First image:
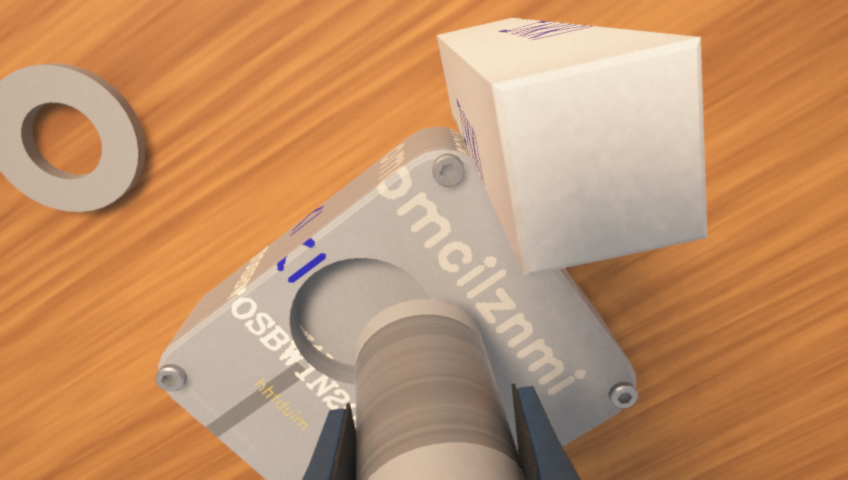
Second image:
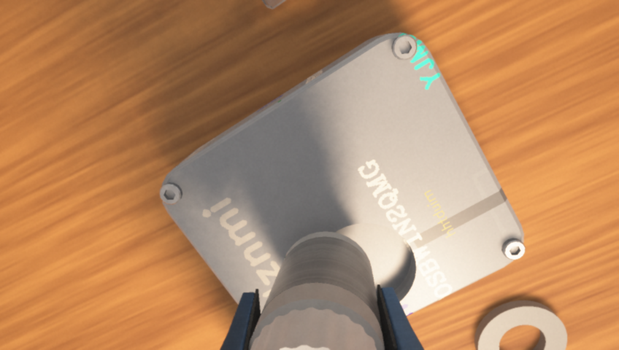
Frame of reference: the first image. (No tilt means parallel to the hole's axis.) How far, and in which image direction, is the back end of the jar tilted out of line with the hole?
5° to the right

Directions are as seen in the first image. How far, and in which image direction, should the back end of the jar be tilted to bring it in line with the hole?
5° to the left

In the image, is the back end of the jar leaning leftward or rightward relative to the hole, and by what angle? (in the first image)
Rightward, 5°

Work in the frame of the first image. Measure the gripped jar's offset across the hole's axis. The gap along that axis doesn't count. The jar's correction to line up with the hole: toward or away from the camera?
Toward

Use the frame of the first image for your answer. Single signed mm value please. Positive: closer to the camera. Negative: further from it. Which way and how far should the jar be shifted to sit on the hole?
0.8

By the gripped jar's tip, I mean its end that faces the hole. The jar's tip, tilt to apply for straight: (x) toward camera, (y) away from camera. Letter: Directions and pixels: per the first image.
y

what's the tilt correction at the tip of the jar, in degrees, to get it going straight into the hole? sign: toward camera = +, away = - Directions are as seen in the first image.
-7°

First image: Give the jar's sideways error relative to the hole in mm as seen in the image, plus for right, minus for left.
+11.8 mm
